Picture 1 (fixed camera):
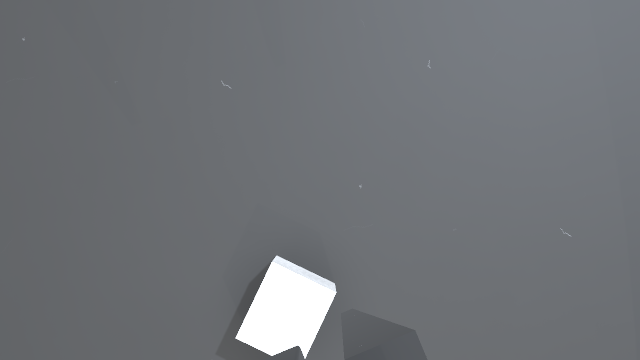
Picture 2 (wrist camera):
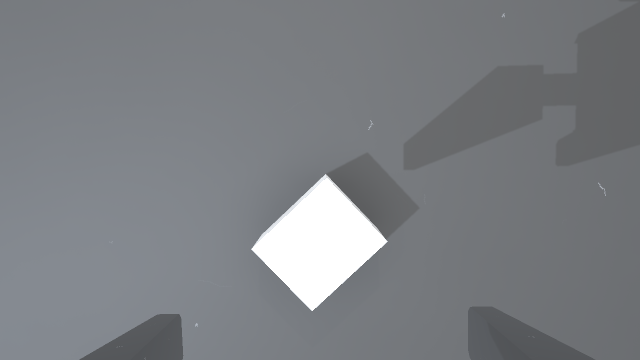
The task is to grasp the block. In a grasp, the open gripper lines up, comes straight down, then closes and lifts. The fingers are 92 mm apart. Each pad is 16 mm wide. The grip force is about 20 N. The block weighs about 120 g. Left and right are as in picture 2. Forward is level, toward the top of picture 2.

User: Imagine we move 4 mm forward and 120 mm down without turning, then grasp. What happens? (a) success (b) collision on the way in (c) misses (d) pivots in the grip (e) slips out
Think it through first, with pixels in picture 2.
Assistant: Open fingertips: (251, 238) and (393, 234)
Their height above the table: 27 mm
Way in: clear.
The fingers overlap it by 14 mm from their tips.
Width at the pads: 82 mm
Once gripped, the pads press on it head-on.
Weight: about 120 g
Center of mass: (319, 237), 2 mm horizontally from the middle of where it's gripped
The pads can hold that.
Answer: a
